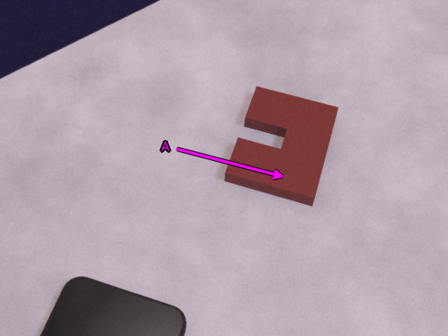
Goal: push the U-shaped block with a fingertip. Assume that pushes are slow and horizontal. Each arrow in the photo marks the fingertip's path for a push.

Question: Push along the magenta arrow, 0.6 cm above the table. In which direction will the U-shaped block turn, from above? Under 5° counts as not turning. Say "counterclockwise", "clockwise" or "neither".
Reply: counterclockwise

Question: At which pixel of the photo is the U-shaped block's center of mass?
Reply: (285, 144)

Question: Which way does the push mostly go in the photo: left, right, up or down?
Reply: right

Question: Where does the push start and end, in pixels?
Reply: From (177, 149) to (281, 176)
